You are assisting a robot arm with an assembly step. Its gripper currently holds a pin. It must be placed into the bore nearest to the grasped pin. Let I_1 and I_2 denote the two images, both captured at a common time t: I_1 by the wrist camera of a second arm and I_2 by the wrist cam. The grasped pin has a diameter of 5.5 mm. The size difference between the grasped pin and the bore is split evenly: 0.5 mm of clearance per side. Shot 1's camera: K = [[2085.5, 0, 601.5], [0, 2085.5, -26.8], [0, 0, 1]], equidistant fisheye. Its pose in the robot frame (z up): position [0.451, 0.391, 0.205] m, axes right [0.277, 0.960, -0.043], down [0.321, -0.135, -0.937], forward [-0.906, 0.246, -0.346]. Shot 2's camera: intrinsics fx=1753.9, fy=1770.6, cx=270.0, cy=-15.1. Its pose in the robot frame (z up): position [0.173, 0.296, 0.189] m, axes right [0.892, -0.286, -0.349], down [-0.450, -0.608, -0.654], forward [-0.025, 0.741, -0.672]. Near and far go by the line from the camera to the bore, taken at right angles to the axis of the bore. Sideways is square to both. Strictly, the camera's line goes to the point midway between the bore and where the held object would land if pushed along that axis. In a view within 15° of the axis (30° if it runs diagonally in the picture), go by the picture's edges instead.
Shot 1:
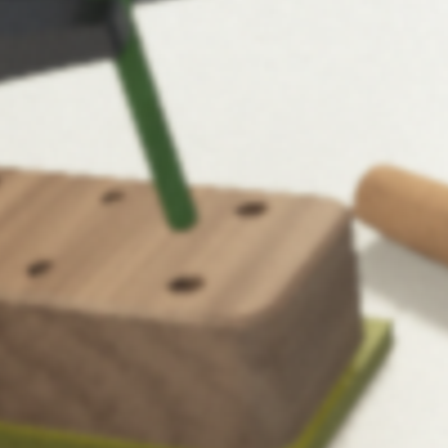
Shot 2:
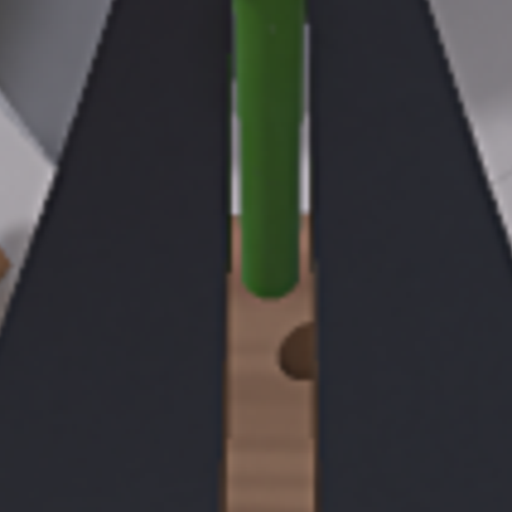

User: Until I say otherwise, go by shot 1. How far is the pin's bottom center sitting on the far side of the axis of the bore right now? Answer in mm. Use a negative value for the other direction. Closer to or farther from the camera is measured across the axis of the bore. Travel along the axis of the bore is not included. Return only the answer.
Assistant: -0.7
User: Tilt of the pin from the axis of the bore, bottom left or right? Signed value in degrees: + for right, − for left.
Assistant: 8
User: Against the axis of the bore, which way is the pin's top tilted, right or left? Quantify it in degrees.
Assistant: 8° left
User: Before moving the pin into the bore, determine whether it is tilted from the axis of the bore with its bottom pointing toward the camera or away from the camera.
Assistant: away
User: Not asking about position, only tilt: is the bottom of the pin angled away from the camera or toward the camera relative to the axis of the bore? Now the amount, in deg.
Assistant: 19° away
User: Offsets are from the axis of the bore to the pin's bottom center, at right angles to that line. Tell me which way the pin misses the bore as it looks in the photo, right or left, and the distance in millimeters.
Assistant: Right, 0.9 millimeters
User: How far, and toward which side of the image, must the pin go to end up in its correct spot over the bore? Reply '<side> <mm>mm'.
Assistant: left 0.9mm
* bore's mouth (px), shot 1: (186, 284)
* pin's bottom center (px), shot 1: (183, 220)
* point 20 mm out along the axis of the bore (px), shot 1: (170, 170)
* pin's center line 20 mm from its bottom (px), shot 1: (152, 129)
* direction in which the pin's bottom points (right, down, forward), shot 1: [0.09, 0.76, 0.65]
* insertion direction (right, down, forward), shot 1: [0.04, 0.94, 0.35]
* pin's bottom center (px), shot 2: (270, 274)
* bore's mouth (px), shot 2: (308, 351)
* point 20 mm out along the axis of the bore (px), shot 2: (233, 235)
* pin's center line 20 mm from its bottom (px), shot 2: (270, 144)
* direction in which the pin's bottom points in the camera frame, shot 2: [0.00, 0.67, 0.74]
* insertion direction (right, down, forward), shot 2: [0.35, 0.65, 0.67]
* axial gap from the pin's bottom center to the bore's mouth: 11.7 mm
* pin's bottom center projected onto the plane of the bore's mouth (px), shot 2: (312, 340)
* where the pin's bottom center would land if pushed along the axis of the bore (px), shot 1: (192, 285)
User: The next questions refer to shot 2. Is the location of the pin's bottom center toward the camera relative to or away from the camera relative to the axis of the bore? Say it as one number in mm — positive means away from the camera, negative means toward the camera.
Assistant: 0.8
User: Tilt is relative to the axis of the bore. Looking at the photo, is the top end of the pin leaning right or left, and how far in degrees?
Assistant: Right, 17°
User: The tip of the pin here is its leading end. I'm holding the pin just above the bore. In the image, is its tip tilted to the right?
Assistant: No
